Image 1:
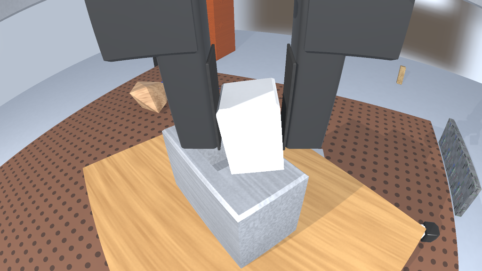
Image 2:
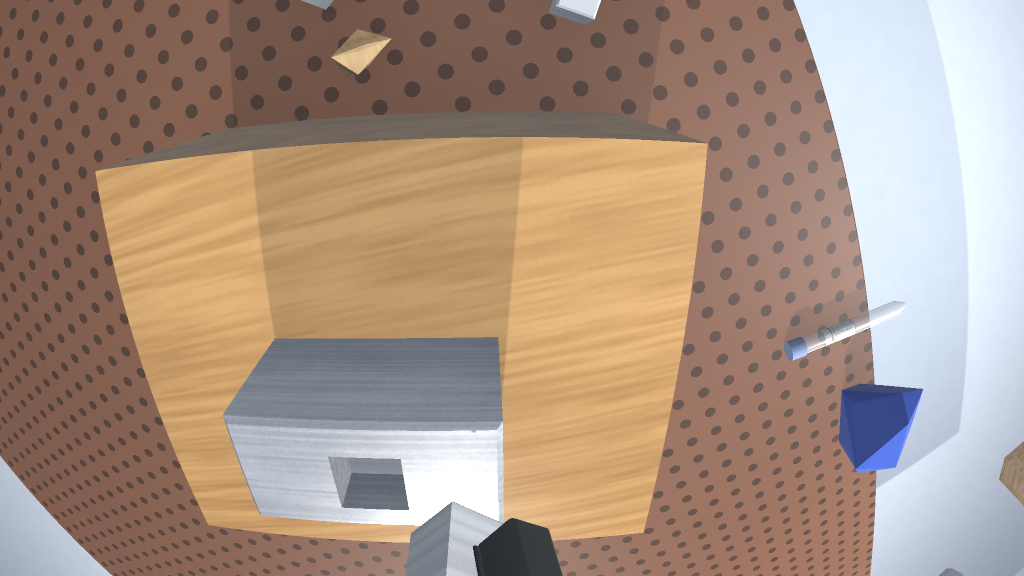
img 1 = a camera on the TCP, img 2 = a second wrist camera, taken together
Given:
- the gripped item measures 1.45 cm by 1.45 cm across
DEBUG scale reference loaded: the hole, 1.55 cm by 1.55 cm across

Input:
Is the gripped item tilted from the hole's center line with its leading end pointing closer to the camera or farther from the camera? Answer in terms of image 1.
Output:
farther

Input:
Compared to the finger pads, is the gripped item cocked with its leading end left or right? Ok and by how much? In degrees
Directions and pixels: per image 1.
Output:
right, 7°

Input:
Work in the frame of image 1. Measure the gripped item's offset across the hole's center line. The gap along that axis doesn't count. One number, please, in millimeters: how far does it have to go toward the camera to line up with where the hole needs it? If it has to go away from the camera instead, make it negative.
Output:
-16.9 mm

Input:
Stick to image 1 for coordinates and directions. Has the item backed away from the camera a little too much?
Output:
No

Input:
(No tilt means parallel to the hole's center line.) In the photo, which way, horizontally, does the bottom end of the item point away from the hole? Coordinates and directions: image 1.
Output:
Right
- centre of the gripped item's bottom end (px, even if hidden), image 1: [257, 155]
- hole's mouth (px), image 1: [224, 151]
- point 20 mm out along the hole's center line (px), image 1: [220, 105]
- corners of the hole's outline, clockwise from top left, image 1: [196, 149], [229, 134], [252, 153], [217, 171]
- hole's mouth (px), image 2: [369, 484]
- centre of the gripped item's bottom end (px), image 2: [462, 528]
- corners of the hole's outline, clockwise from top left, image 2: [327, 456], [400, 458], [409, 510], [341, 507]
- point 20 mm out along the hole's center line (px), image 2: [352, 557]
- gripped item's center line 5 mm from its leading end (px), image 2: [461, 549]
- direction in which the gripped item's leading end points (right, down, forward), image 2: [-0.01, -0.51, 0.86]
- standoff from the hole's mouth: 1.16 cm
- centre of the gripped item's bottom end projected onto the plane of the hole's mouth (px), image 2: [463, 487]
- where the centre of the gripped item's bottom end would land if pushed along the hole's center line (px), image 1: [256, 182]

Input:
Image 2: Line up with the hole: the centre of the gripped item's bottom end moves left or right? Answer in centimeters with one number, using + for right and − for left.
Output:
-1.99

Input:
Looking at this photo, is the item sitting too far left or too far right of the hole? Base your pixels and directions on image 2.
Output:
It's sitting too far right.
